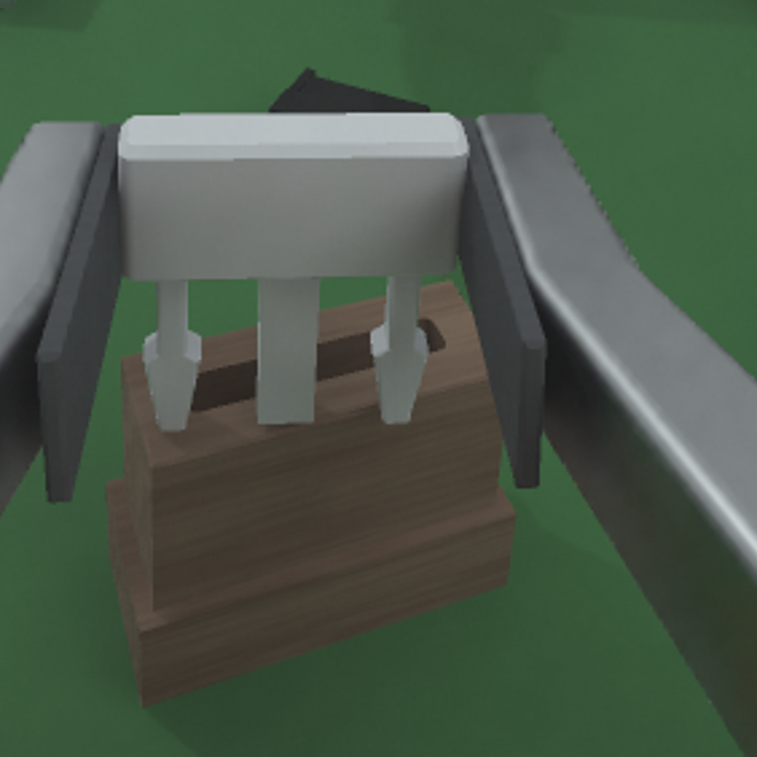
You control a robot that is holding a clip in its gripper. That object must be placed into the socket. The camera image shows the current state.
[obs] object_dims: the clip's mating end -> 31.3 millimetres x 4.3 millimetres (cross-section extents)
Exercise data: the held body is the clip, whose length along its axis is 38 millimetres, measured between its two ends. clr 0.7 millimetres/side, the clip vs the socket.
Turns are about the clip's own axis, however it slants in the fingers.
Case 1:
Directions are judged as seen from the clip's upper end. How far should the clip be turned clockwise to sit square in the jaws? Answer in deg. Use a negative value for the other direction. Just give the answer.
2.2
